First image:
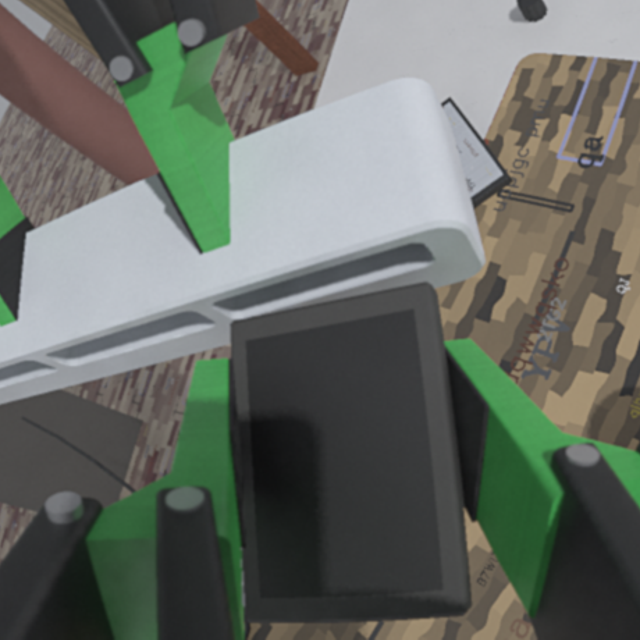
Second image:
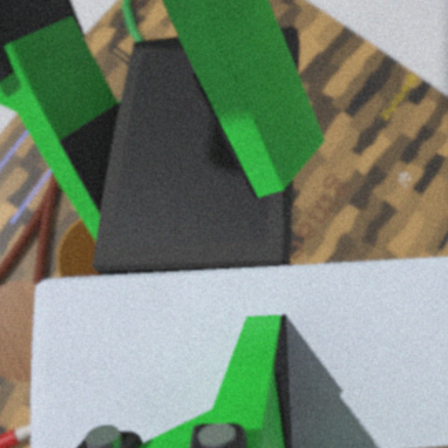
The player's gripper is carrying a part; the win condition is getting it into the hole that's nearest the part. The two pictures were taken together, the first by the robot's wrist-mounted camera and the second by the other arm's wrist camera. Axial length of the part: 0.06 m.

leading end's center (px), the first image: (330, 305)
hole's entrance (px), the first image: (319, 284)
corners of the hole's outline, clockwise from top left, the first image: (208, 304), (421, 240), (436, 262), (235, 320)
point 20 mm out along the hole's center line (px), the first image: (331, 383)
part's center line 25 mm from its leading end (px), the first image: (341, 432)
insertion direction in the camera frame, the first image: [-0.08, -0.91, 0.40]
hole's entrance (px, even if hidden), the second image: (183, 283)
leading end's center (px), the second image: (188, 273)
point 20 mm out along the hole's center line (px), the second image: (186, 189)
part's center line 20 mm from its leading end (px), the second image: (196, 185)
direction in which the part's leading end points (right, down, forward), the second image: [0.02, 0.94, -0.35]
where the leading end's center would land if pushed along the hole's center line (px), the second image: (188, 288)
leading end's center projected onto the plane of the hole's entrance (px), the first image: (328, 291)

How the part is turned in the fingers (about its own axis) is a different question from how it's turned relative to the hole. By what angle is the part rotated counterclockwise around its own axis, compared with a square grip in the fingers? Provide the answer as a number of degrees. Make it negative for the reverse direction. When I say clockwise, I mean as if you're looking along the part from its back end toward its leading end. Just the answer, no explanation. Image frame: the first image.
25.3

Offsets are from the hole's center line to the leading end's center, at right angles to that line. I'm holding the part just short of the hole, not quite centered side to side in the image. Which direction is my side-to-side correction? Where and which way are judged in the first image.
Leftward.

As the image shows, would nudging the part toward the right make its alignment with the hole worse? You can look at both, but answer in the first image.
Yes

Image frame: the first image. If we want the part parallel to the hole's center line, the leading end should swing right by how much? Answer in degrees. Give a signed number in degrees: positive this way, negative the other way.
-1.5

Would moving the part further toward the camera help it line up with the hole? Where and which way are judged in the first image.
Yes

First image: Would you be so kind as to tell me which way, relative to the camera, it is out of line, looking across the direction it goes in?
Away from the camera

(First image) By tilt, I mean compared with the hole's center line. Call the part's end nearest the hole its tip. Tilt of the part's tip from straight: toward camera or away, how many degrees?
Toward, 4.3°

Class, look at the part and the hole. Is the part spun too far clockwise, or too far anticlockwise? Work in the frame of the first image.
clockwise
